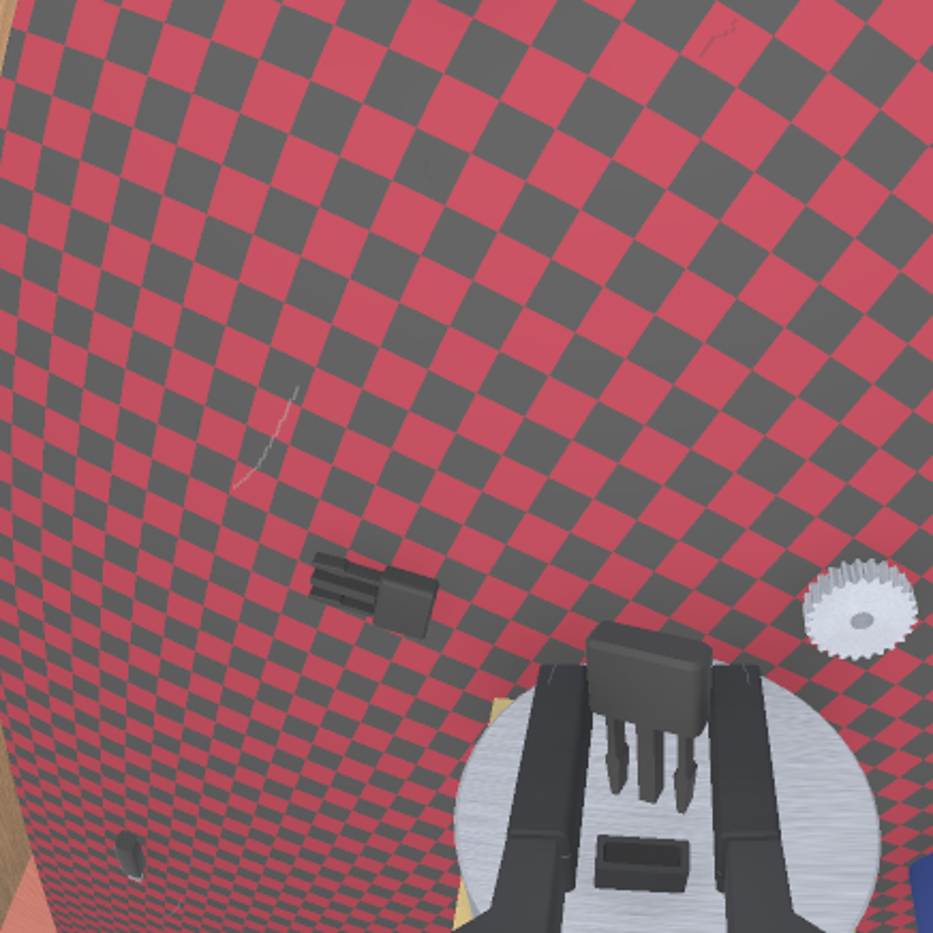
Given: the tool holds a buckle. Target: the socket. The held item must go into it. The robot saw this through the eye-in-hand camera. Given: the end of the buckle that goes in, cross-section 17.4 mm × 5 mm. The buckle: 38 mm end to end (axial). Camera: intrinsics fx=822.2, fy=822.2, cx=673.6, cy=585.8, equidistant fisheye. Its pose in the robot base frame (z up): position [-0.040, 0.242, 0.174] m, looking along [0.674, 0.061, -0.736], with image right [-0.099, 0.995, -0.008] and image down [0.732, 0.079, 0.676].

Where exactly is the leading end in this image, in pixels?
(651, 795)
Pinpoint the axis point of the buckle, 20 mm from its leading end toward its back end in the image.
(649, 720)
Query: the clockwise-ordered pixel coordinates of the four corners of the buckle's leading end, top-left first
(620, 776), (693, 796), (684, 814), (610, 793)
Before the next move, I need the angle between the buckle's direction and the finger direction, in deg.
90
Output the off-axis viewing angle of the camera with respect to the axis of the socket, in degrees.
29
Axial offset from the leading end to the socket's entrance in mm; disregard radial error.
29 mm
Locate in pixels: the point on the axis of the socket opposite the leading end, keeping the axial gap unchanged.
(653, 784)
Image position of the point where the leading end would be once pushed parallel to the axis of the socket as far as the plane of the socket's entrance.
(641, 863)
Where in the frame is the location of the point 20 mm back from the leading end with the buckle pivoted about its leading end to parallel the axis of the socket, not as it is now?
(660, 734)
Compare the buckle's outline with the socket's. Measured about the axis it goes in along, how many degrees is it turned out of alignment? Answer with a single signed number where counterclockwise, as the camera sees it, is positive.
-20 degrees
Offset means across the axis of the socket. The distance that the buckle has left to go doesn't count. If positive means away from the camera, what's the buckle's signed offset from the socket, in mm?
-3 mm
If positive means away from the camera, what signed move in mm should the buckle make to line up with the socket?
+3 mm
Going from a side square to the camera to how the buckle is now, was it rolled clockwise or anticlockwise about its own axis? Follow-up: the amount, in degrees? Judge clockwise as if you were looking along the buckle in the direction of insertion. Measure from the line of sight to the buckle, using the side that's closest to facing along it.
23° clockwise
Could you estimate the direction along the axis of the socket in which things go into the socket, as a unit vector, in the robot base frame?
[1.00, 0.00, 0.00]
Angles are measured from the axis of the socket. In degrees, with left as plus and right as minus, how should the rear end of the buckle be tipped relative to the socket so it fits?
-7°
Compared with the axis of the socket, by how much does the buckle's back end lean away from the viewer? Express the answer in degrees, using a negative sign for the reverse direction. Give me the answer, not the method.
9
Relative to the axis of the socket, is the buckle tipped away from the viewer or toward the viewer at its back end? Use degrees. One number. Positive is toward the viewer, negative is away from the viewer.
-9
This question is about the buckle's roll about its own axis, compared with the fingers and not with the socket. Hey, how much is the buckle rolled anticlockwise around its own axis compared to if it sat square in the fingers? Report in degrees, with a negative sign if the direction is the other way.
-20
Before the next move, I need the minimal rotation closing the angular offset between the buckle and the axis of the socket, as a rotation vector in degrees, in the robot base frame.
[0, 10, -6]
